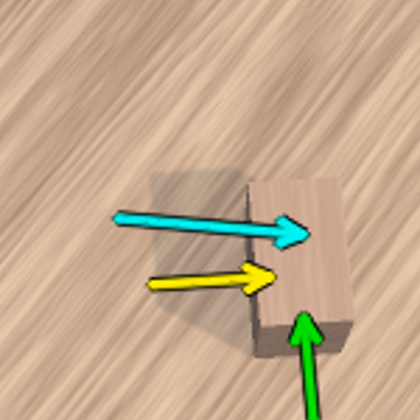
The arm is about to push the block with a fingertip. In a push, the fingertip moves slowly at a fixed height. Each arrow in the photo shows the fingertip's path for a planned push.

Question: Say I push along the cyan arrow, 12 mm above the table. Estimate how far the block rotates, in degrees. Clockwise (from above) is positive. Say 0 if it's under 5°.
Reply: 63
